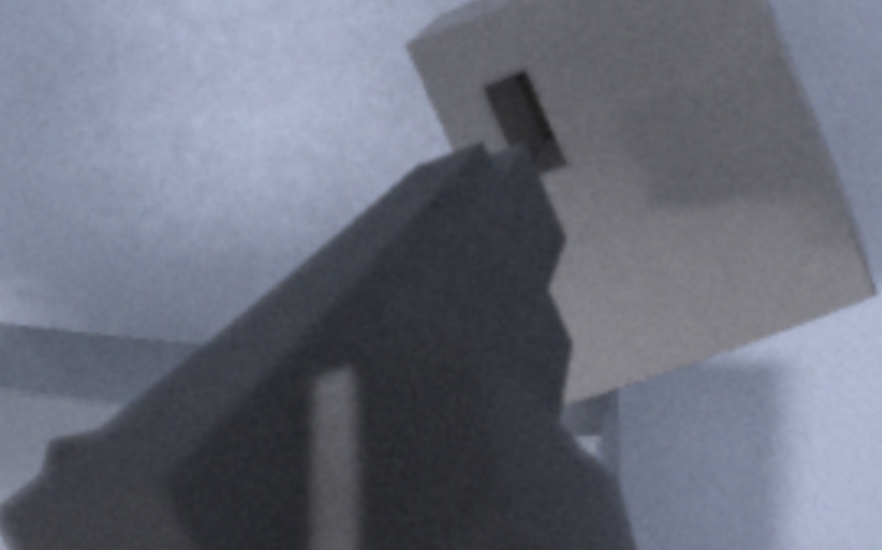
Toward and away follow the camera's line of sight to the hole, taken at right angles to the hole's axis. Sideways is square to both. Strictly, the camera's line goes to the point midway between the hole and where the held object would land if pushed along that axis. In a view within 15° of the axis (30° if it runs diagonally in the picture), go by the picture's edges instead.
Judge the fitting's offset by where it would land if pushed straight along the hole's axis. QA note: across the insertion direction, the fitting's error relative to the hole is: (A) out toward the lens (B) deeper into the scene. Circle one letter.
B

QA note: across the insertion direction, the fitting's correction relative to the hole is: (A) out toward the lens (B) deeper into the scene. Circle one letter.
A

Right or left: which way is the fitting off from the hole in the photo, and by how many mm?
Right, 4 mm
